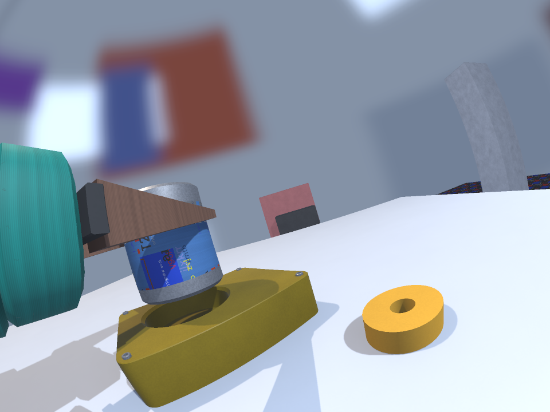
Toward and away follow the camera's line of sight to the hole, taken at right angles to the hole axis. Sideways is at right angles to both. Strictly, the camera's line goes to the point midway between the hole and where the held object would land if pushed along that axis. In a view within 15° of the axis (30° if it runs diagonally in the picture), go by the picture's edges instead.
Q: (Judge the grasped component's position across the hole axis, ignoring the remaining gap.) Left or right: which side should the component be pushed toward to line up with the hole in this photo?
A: left
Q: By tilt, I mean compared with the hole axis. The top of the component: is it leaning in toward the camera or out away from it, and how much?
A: Out away from the camera, 2 degrees
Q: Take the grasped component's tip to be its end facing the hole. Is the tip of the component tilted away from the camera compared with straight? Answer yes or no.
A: no
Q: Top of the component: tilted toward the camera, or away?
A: Away
